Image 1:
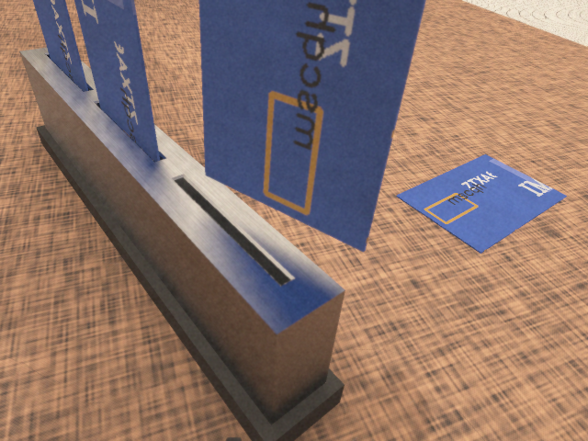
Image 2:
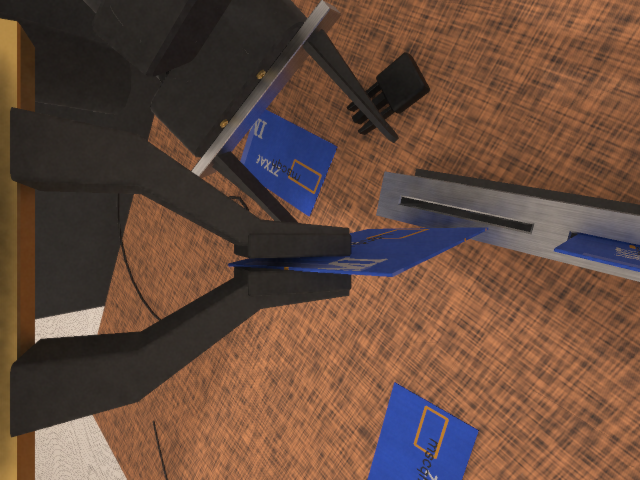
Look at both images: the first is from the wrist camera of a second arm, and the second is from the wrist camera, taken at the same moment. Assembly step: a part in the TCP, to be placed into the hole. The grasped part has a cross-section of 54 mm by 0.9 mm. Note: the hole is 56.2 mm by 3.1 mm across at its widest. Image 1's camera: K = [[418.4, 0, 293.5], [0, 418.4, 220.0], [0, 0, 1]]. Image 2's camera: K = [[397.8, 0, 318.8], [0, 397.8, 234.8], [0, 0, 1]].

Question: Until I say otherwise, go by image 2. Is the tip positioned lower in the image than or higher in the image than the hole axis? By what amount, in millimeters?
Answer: Lower, 5.8 mm
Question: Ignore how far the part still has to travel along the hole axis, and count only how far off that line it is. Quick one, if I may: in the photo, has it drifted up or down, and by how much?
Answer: Down, 5.8 mm
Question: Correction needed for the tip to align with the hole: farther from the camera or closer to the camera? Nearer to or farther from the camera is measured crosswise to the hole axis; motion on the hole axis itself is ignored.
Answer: Closer
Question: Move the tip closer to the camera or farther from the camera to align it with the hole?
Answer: Closer
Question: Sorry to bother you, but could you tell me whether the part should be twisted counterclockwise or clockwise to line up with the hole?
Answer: Clockwise
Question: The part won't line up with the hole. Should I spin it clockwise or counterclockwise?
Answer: Spin it 14° clockwise.
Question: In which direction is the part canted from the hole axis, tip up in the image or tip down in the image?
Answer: Up
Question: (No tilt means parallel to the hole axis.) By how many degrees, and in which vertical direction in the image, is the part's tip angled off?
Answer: 4° up
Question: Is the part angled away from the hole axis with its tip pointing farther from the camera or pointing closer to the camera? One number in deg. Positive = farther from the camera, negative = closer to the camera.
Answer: +1
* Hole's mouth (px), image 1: (225, 221)
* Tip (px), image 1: (277, 209)
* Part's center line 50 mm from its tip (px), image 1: (293, 7)
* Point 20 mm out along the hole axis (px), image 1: (222, 162)
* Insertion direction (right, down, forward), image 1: [-0.06, 0.77, 0.63]
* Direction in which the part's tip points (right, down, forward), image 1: [-0.09, 0.81, 0.57]
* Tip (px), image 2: (422, 229)
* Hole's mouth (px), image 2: (459, 212)
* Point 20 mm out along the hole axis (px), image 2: (442, 213)
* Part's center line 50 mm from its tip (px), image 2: (365, 247)
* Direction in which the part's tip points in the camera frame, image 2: [0.59, -0.13, 0.80]
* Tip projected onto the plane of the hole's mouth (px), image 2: (429, 228)
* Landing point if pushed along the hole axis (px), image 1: (276, 230)
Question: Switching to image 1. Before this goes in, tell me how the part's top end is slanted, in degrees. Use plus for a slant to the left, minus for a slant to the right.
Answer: -2°
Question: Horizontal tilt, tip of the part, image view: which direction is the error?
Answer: Left
